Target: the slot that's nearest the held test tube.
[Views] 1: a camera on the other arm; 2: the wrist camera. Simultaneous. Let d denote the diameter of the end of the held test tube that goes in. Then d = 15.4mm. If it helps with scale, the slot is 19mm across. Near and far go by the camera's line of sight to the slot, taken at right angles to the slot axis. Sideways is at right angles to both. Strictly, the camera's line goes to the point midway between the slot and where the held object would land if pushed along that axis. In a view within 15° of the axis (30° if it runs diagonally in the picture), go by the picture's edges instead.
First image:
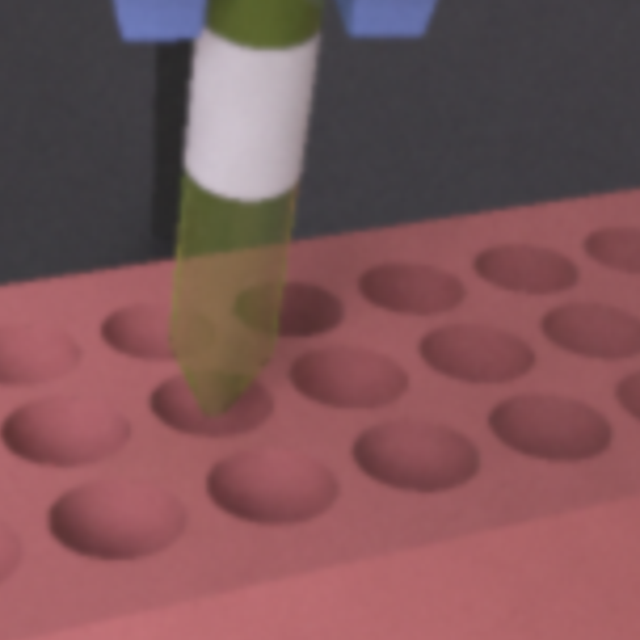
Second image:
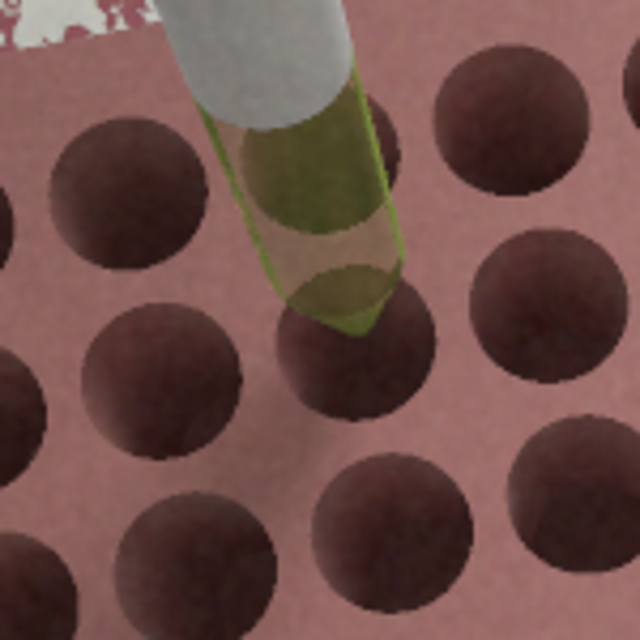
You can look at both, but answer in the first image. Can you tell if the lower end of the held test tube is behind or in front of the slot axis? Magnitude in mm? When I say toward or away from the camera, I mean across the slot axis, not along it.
2.4 mm in front

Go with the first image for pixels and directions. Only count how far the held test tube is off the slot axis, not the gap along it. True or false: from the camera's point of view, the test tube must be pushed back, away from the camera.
True

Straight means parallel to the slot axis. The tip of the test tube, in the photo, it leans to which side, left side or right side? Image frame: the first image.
left

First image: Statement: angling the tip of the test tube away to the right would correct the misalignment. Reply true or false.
true

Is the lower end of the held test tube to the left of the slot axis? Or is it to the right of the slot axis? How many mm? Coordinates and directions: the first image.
0.3 mm right

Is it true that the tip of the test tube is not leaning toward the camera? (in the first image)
Yes

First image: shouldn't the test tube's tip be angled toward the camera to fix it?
yes
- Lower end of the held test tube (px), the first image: (214, 407)
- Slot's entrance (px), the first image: (212, 402)
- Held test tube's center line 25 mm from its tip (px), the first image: (228, 284)
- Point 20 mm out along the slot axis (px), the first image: (217, 287)
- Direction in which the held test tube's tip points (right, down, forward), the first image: [-0.13, 0.75, 0.65]
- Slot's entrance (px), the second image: (355, 342)
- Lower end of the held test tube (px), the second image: (356, 321)
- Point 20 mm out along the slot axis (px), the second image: (322, 289)
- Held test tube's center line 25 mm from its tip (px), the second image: (315, 197)
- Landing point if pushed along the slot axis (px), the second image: (357, 322)
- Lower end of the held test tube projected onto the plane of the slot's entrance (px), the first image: (213, 411)

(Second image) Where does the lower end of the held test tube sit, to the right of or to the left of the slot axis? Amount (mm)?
1.4 mm right

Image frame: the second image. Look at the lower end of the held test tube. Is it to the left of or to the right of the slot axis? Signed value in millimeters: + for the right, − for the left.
1.4
